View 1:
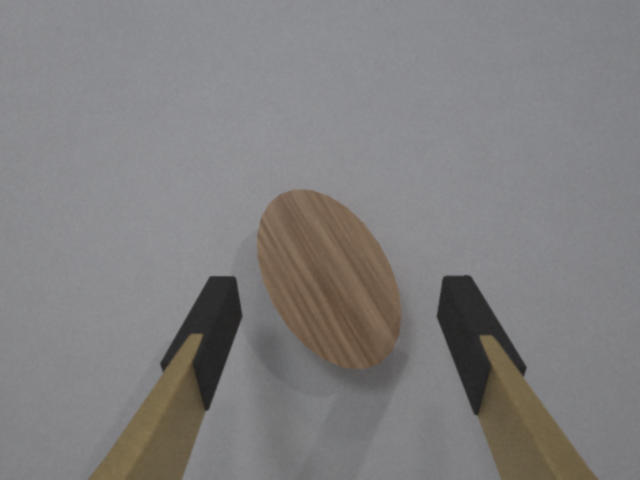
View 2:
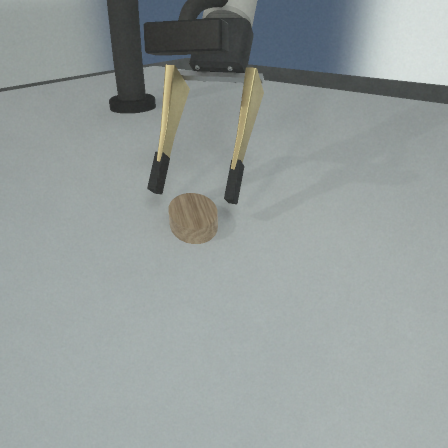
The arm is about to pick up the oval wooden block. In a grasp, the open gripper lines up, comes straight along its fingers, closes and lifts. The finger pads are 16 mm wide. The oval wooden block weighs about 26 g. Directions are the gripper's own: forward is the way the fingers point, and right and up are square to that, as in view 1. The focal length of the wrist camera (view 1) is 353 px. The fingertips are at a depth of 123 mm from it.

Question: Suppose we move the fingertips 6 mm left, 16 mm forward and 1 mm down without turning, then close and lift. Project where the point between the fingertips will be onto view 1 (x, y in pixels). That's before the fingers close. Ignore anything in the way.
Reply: (323, 275)

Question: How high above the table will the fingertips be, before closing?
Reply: 12 mm

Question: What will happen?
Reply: It's held firmly, and lifts cleanly.

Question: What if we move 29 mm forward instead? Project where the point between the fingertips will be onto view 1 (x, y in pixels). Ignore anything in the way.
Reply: (337, 254)

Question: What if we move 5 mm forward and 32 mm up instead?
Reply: (337, 204)

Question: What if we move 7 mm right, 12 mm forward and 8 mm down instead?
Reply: (356, 295)

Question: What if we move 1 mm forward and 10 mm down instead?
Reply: (338, 318)

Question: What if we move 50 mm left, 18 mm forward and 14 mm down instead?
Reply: (219, 296)
